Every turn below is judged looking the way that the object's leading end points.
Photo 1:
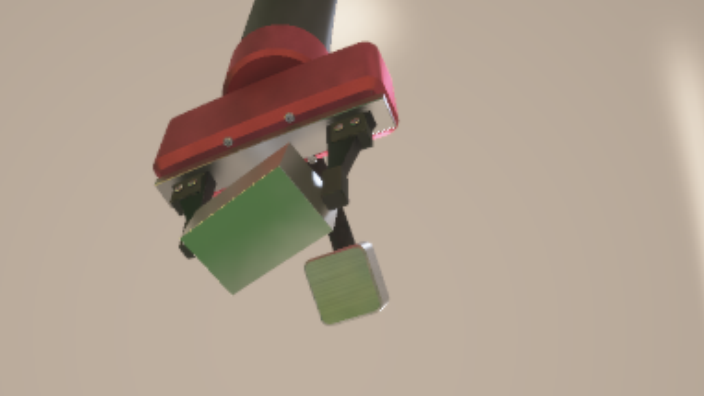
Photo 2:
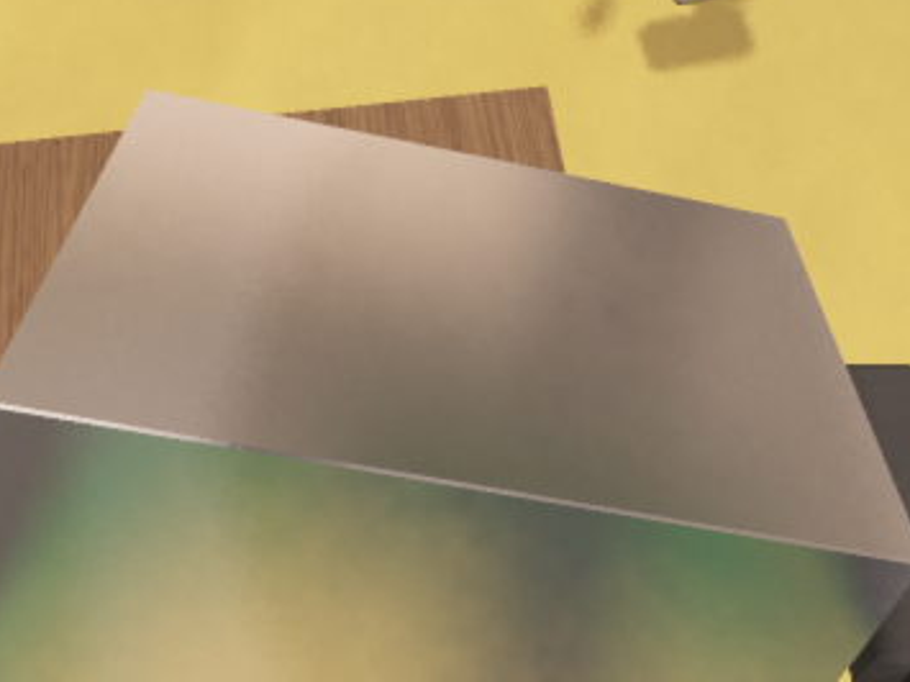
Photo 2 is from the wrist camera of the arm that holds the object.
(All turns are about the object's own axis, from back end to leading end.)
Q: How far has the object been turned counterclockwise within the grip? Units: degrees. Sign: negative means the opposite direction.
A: -15
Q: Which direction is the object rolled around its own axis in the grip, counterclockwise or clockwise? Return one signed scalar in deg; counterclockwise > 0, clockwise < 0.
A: -15
